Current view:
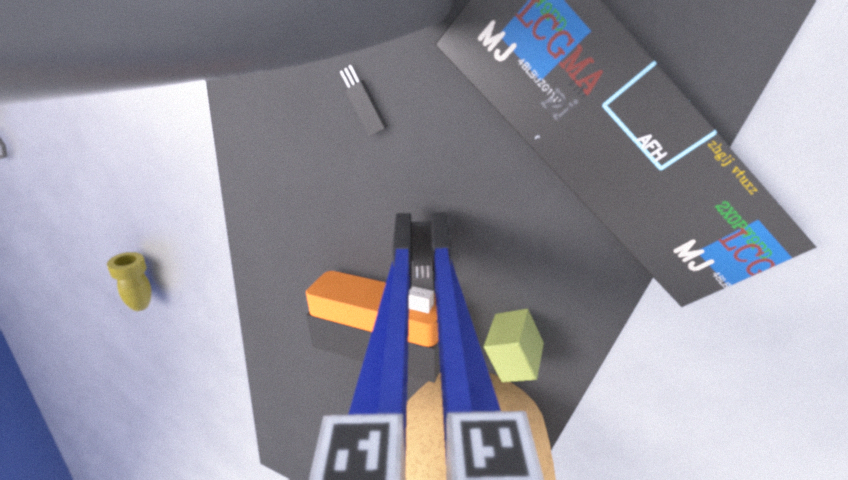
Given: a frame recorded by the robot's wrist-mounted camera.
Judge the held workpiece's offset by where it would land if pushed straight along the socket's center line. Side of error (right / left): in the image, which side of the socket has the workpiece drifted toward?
Right
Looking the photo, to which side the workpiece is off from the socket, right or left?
Right
